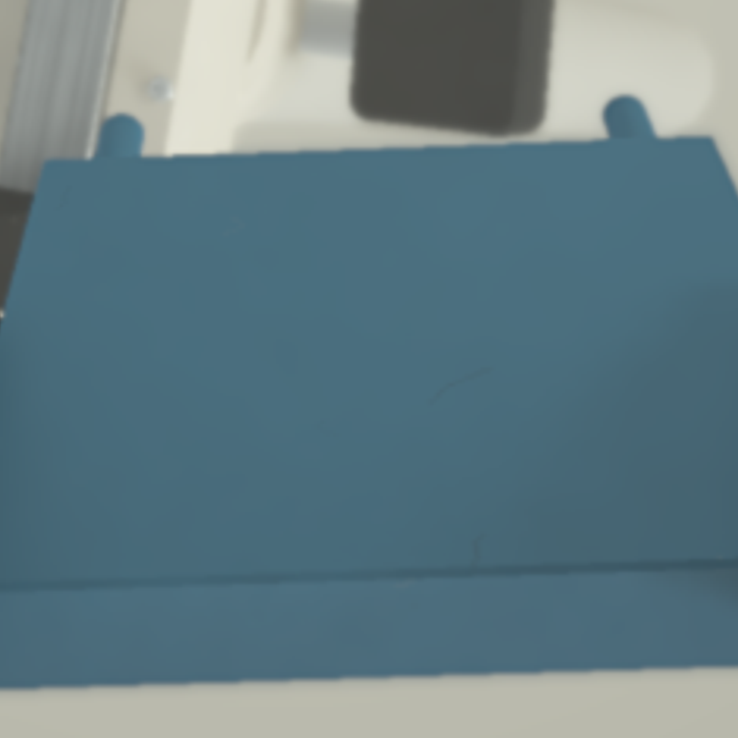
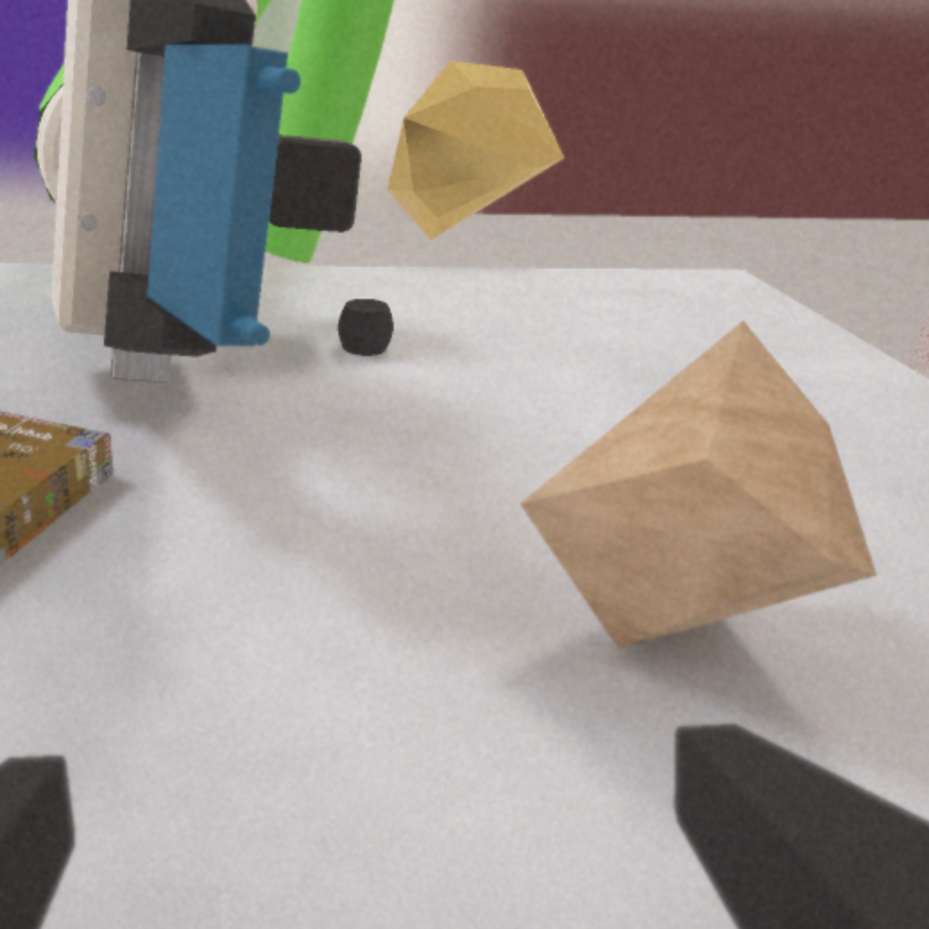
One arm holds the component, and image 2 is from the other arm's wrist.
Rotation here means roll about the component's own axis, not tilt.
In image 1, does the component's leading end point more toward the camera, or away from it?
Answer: Away

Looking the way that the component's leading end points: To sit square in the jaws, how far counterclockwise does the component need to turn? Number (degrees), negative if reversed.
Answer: 2
